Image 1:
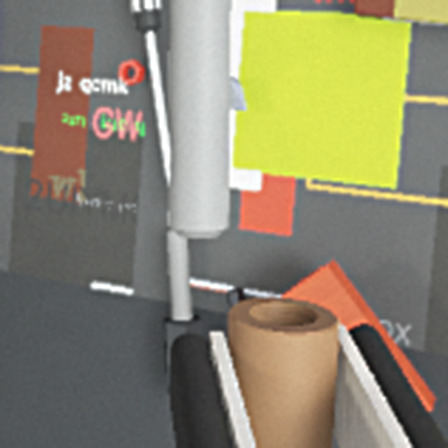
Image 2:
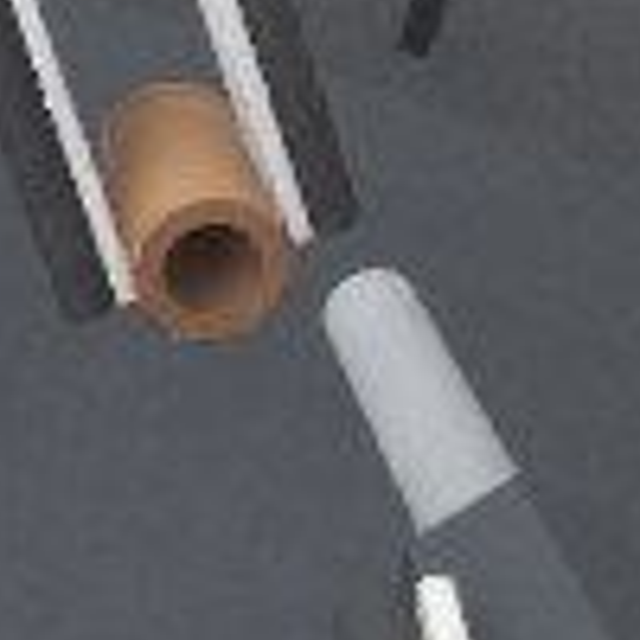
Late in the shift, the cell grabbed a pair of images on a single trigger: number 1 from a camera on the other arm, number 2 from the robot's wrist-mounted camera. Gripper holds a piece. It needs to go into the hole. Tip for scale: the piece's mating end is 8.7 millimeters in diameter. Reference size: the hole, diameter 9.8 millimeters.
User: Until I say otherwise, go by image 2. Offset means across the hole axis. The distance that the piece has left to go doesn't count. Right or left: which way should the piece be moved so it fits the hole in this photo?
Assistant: left

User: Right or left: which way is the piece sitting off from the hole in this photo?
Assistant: right

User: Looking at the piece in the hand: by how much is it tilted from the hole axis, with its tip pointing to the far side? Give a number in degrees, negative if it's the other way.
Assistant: -2.8
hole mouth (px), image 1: (283, 313)
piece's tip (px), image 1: (198, 234)
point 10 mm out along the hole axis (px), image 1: (287, 244)
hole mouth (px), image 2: (212, 270)
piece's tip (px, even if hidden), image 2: (367, 305)
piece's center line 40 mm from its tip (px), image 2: (509, 580)
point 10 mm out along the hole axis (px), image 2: (229, 318)
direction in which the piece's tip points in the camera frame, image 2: [-0.23, -0.41, 0.88]
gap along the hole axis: 10.7 mm
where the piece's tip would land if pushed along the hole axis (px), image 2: (342, 254)
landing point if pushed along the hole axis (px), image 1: (195, 307)
